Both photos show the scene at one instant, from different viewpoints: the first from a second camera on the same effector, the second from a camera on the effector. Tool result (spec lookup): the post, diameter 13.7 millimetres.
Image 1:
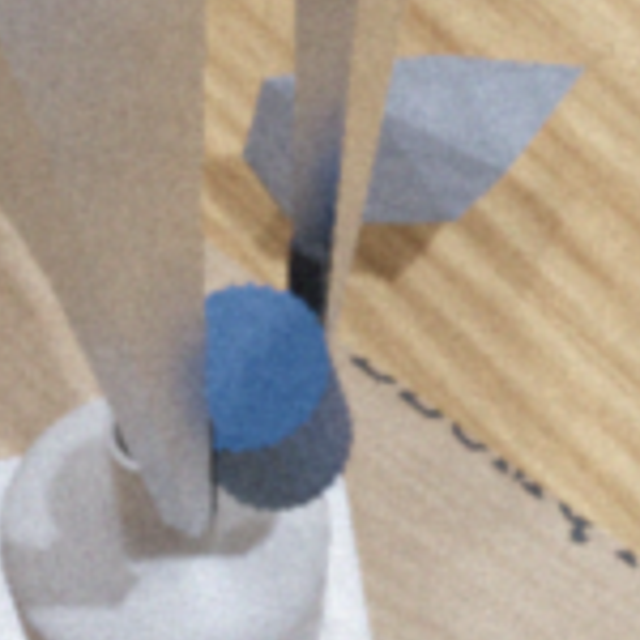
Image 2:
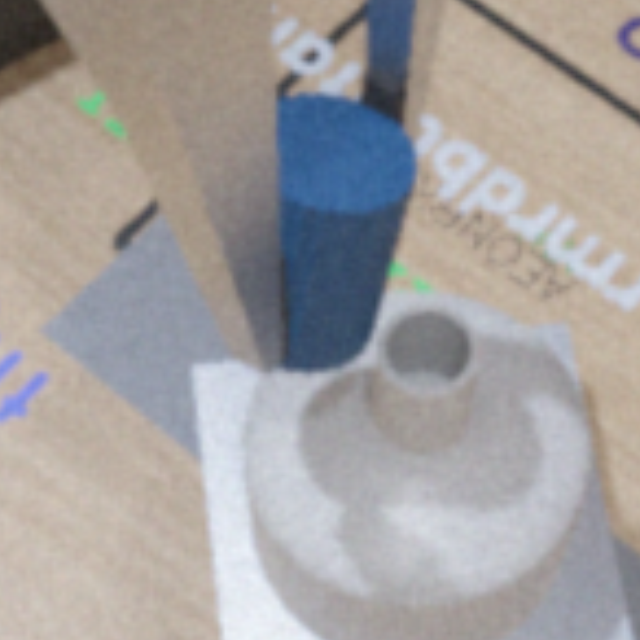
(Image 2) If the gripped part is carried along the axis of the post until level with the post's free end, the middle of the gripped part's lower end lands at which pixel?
(297, 327)
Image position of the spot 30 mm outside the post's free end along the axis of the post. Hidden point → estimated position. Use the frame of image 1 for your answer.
(137, 293)
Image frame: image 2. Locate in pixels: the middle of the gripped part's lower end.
(297, 314)
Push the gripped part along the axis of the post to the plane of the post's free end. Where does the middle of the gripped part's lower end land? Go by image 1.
(278, 450)
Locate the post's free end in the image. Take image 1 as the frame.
(153, 429)
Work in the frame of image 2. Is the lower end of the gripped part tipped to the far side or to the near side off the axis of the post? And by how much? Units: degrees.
near side, 14°
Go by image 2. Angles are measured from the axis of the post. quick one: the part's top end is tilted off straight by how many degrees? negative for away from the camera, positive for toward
-14°
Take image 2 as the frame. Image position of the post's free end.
(428, 349)
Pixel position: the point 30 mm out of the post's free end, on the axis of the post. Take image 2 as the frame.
(443, 218)
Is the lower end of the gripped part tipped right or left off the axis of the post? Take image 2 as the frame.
left
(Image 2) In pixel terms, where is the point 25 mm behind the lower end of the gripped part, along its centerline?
(329, 166)
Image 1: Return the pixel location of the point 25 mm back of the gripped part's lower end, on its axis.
(246, 373)
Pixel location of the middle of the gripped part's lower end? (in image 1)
(278, 438)
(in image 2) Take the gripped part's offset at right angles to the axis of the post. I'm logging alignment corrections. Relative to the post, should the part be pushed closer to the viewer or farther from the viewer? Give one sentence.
It should be pushed closer to the viewer.
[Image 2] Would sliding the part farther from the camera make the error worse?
Yes
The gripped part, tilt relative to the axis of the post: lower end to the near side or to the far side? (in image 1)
far side
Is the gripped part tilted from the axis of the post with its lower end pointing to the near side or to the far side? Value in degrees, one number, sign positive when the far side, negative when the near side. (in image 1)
13
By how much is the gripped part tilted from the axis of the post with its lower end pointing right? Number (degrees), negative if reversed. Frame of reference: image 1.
10
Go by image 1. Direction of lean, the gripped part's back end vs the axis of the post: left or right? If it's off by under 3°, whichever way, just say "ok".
left
